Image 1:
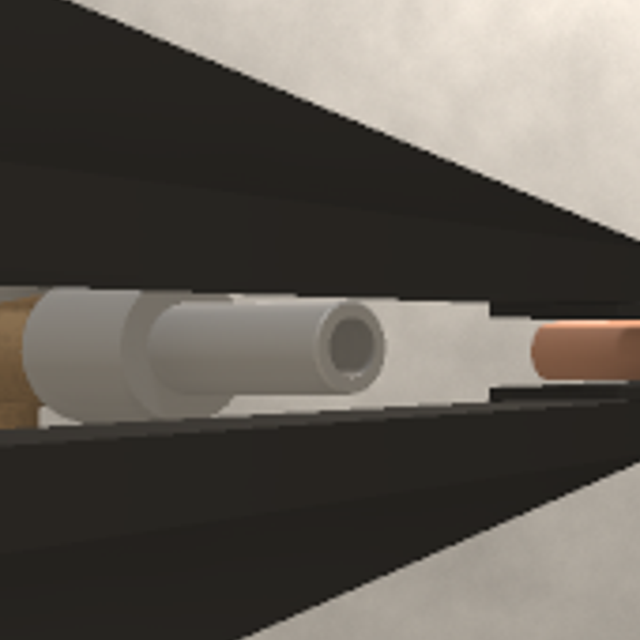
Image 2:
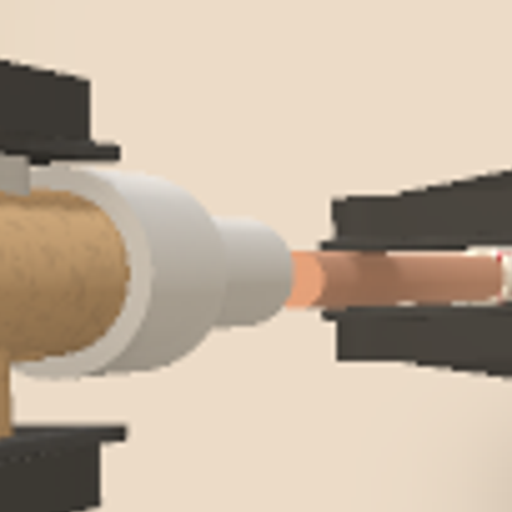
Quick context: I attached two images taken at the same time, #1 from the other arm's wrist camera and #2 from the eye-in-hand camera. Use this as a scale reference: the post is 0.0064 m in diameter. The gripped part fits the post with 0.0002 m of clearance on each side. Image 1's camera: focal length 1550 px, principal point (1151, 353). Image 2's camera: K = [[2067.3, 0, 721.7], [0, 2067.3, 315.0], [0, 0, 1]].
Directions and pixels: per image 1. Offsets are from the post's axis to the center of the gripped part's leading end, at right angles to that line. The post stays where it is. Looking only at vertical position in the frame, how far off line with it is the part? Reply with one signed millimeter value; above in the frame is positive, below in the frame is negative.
+0.7 mm
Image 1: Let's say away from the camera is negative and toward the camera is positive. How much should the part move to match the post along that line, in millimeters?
-4.1 mm
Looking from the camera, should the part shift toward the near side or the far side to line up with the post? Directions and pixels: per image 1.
Far side
